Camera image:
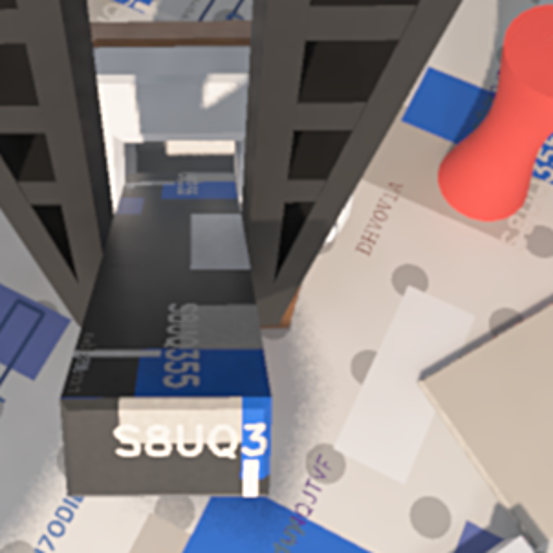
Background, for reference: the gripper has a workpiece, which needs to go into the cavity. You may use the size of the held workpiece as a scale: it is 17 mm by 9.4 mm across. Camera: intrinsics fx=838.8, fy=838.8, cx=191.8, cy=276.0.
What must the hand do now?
It's lined up and straight, so guide it straight in.
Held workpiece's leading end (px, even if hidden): (180, 200)
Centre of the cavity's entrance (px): (182, 179)
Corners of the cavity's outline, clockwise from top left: (122, 143), (241, 142), (241, 214), (125, 215)
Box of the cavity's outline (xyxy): [122, 142, 241, 215]

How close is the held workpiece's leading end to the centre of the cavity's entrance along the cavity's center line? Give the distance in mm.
Can't tell exactly from nearly end-on: probably 0 to 15 mm. A look from the side would settle it.
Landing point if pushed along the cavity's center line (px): (181, 184)
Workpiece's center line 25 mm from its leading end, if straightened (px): (177, 252)
